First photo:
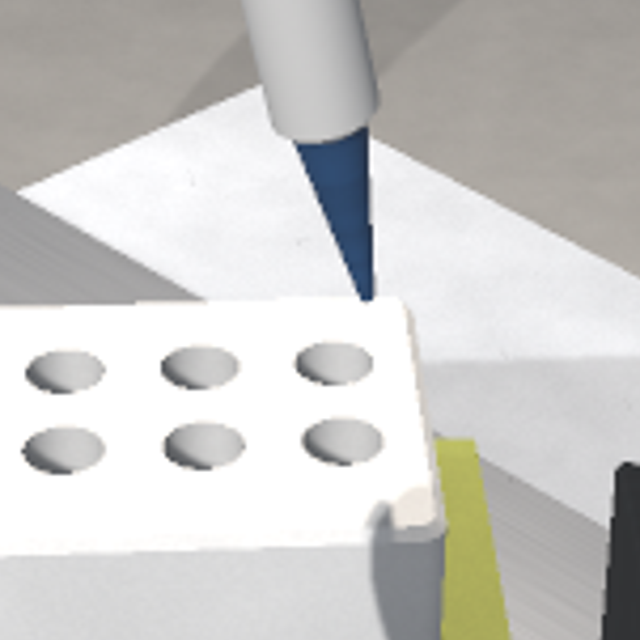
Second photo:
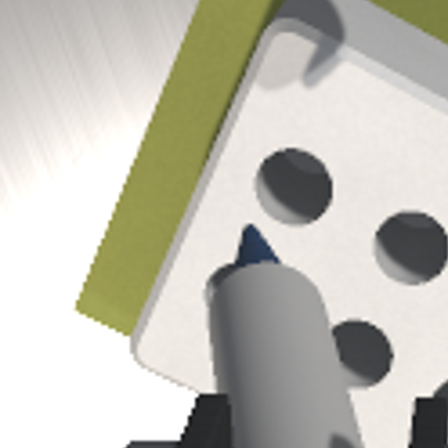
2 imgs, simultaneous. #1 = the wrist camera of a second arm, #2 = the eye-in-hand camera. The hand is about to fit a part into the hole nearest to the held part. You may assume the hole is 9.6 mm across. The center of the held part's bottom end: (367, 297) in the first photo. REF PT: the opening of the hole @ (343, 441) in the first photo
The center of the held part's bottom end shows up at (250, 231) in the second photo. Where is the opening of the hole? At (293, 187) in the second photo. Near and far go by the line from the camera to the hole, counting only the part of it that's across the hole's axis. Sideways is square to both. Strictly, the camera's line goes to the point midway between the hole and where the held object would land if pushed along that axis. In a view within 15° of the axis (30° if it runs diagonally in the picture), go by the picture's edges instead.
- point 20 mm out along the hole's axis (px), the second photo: (272, 239)
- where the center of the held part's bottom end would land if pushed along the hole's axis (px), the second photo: (272, 183)
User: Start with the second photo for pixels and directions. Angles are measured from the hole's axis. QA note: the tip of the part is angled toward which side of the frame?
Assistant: Left
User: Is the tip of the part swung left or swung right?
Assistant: It's swung left.
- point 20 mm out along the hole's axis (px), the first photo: (345, 292)
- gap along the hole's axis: 18.7 mm
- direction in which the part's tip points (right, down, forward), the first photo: [0.20, 0.67, 0.72]
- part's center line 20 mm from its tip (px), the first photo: (332, 144)
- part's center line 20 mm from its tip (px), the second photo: (264, 301)
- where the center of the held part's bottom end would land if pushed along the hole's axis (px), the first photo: (364, 436)
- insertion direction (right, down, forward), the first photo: [0.00, 0.73, 0.68]
